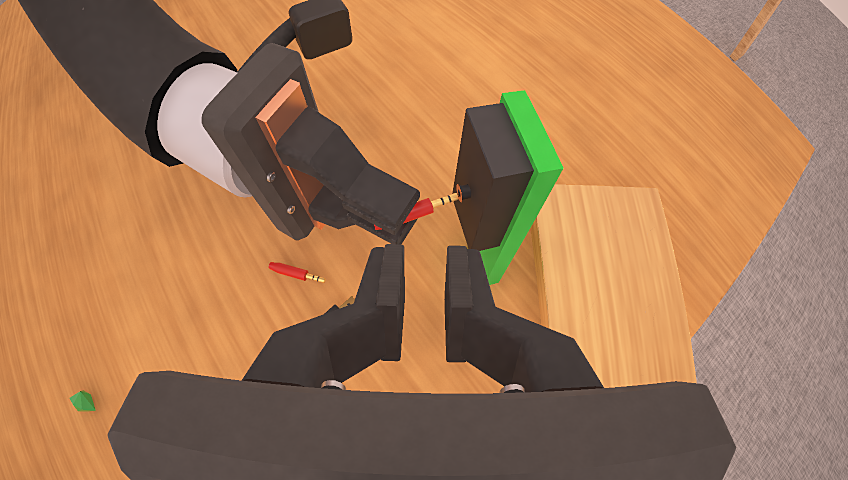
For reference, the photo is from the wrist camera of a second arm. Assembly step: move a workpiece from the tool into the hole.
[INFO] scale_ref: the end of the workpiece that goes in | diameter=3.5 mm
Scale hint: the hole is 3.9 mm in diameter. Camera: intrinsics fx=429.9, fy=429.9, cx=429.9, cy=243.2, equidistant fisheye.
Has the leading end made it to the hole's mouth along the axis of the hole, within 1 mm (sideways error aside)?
yes

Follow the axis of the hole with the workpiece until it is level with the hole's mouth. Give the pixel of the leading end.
x=458, y=195

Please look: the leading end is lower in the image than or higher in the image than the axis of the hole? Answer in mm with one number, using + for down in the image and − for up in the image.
1.1

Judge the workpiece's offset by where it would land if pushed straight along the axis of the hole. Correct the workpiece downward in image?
No

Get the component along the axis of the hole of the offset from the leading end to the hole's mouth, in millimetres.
0.3 mm

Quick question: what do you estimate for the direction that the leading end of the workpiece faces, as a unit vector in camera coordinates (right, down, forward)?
[0.93, -0.34, 0.15]

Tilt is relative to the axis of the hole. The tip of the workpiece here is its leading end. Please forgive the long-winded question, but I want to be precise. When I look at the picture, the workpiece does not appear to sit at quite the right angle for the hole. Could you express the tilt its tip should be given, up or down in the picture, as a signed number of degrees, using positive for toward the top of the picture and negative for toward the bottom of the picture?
-7°

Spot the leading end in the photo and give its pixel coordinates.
x=458, y=195

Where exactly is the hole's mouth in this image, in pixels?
x=459, y=193

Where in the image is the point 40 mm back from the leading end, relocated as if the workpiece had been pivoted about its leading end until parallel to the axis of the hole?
x=375, y=213
